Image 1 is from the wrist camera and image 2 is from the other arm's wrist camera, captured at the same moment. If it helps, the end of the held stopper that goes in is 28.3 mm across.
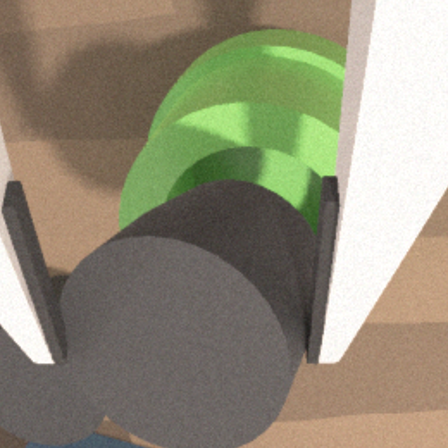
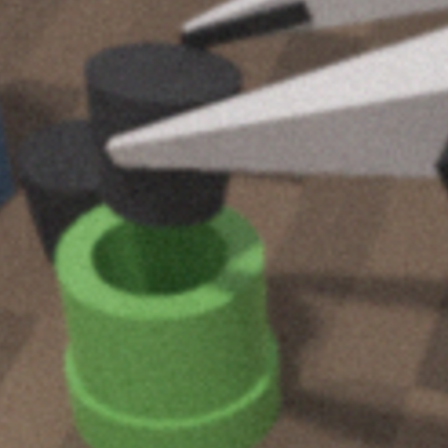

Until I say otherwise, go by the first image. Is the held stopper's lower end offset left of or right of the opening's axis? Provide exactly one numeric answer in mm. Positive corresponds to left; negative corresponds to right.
1
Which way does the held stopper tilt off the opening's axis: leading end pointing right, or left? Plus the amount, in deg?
right, 10°
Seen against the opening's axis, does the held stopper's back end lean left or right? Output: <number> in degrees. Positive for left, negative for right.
10
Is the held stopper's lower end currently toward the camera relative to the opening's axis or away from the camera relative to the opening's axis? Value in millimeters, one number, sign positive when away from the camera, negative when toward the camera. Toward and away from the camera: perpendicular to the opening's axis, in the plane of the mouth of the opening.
-2
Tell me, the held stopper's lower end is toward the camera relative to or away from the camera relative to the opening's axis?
toward
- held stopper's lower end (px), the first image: [239, 260]
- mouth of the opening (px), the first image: [252, 233]
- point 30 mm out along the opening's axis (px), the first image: [221, 336]
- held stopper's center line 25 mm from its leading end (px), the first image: [170, 349]
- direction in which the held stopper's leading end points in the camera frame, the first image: [0.32, -0.59, 0.74]
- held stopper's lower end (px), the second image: [164, 200]
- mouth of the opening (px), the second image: [160, 254]
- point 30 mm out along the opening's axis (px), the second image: [145, 122]
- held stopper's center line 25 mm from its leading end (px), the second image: [164, 74]
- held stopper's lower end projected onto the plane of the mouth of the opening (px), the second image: [169, 256]
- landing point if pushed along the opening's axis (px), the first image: [252, 221]
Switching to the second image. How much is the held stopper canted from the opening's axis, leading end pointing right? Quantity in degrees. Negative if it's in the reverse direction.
-6
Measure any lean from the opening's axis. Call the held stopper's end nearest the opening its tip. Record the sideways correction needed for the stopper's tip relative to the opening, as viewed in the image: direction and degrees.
Right, 6°
